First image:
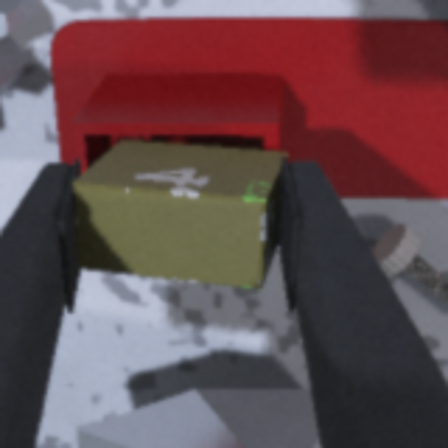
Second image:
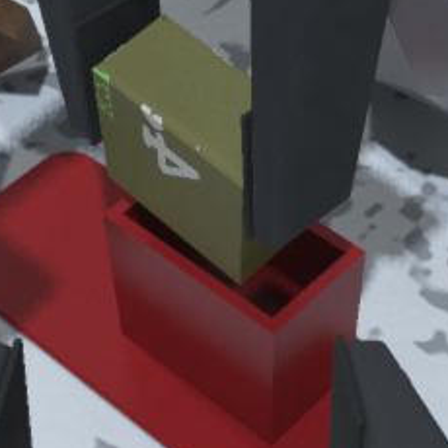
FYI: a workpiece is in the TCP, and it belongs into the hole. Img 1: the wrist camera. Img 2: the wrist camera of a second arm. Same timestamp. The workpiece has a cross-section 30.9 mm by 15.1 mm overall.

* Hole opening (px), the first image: (175, 179)
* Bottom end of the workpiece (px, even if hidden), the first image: (203, 184)
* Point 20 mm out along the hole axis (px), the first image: (160, 225)
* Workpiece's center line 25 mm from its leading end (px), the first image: (169, 232)
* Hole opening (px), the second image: (232, 232)
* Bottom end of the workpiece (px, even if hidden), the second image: (204, 203)
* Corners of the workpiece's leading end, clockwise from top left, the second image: (112, 177), (171, 129), (299, 230), (239, 283)
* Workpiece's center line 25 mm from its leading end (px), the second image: (202, 104)
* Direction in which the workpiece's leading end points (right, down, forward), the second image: [0.02, 0.41, 0.91]
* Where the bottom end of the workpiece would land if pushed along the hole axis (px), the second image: (205, 218)
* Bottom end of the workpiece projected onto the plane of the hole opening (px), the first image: (204, 177)

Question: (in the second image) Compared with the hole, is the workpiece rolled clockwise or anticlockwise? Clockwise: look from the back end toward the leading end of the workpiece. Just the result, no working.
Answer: Clockwise

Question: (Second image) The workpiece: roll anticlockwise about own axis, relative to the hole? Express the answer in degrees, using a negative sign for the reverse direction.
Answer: -2

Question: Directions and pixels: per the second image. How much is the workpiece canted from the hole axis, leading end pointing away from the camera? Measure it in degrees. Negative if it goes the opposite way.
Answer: +8

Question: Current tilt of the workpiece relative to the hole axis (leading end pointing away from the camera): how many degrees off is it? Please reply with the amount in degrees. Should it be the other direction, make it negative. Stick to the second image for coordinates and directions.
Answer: +8

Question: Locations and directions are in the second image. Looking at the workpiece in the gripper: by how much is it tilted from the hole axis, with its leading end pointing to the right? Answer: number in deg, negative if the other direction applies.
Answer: -1

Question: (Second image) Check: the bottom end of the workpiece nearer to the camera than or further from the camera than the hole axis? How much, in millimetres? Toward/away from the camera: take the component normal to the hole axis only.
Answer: Further, 3.6 mm
